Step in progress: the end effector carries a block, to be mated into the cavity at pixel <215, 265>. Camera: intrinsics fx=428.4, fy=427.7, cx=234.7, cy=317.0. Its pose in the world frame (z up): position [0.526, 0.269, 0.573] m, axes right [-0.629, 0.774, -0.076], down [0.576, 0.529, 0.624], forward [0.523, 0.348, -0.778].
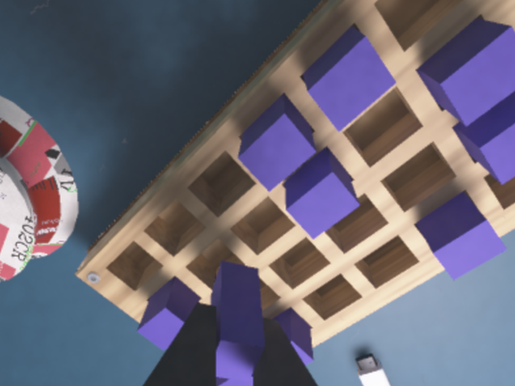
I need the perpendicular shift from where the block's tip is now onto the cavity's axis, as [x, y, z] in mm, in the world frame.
[5.2, -5.3, 0.0]
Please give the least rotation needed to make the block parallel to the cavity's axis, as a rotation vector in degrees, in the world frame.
[8, -2, 0]
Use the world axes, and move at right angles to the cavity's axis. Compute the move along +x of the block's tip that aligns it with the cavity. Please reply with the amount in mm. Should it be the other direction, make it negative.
5
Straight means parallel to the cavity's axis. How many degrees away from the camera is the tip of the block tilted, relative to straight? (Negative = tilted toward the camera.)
-6°
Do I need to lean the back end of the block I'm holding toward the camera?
Yes.
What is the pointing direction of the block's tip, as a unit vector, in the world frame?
[-0.03, -0.14, -0.99]
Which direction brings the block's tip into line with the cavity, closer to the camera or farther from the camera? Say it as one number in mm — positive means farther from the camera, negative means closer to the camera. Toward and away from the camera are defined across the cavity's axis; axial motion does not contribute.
2
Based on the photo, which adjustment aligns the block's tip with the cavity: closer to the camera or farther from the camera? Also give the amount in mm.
2 mm farther
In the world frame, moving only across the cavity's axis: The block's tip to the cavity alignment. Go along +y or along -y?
-y
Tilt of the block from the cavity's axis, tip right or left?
left
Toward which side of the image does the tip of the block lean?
Left
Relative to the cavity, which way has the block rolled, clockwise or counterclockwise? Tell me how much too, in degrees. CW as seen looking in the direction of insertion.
30° counterclockwise
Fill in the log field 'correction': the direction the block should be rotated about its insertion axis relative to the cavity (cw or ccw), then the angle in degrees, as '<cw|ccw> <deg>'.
cw 30
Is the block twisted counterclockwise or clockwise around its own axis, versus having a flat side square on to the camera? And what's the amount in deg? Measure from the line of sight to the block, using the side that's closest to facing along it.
16° clockwise
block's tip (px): (233, 282)
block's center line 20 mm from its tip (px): (234, 326)
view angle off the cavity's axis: 33°
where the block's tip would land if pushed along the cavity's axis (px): (236, 264)
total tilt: 8°
